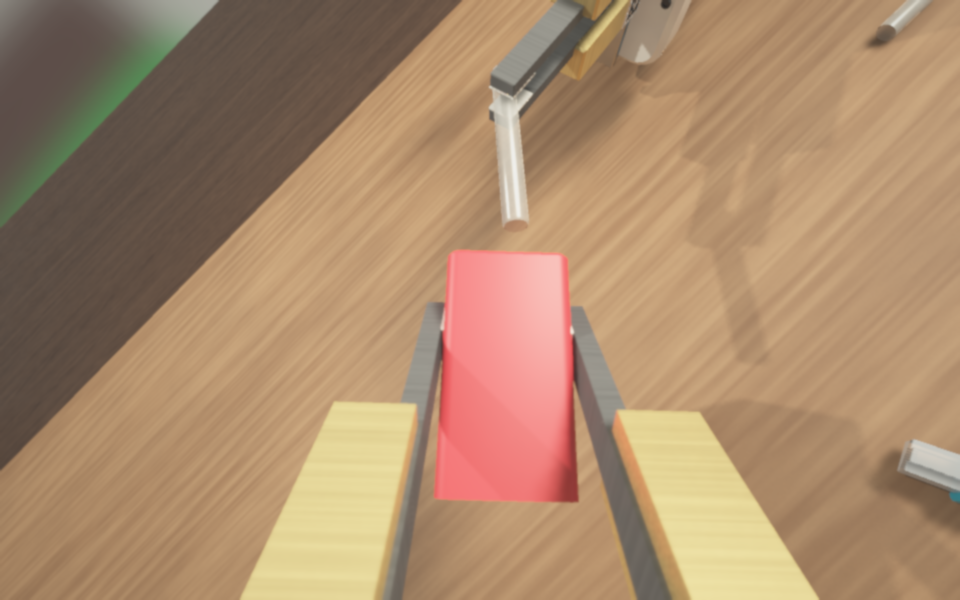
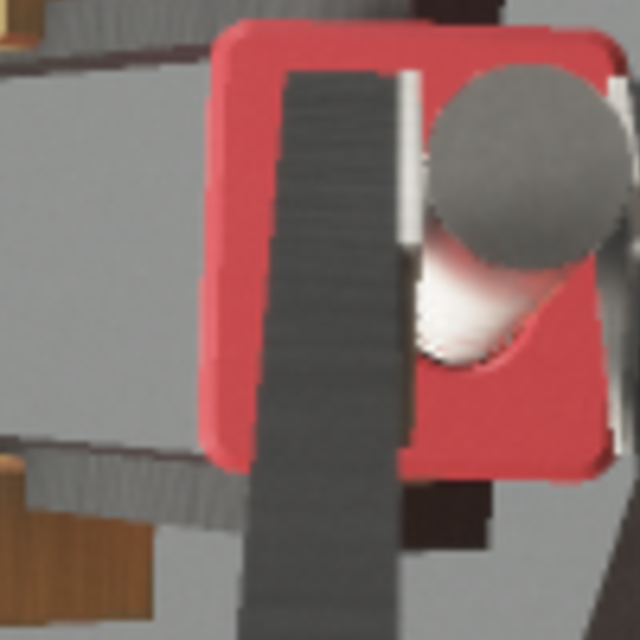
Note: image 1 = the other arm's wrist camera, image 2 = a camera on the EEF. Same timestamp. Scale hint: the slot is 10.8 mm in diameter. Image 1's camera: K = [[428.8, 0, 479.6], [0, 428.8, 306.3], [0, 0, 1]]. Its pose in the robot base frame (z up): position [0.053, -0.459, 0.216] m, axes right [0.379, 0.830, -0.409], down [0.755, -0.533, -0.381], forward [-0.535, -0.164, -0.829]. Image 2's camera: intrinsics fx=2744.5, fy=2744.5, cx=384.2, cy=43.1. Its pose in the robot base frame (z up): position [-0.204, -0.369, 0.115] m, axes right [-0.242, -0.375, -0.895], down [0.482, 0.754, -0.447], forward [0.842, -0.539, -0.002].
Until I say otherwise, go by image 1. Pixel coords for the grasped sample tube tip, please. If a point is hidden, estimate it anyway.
(515, 226)
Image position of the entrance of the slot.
(515, 277)
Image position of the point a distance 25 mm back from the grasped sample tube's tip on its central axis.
(510, 166)
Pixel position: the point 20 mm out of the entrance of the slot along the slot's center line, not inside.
(515, 223)
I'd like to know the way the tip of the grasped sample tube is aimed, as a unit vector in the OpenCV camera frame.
[0.04, 0.93, -0.37]
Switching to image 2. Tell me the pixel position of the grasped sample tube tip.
(461, 297)
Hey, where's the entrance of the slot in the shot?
(460, 295)
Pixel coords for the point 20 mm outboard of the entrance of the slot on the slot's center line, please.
(461, 292)
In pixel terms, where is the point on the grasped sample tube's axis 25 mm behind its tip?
(478, 263)
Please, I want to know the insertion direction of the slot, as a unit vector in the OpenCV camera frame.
[0.02, 0.10, 0.99]
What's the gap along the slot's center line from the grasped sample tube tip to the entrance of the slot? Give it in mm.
19.0 mm
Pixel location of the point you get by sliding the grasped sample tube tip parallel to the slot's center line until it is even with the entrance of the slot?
(459, 299)
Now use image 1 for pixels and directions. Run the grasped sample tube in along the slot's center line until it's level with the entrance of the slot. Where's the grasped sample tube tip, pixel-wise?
(516, 277)
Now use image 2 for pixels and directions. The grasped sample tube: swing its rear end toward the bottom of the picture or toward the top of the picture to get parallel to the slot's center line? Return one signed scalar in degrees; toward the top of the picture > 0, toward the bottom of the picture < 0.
-4
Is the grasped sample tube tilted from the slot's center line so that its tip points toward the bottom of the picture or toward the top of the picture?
Down
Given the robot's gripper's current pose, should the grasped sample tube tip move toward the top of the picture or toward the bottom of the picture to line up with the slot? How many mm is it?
0.3 mm up
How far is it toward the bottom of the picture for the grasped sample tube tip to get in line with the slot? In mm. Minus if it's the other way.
-0.3
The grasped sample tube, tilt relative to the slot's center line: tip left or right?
Left
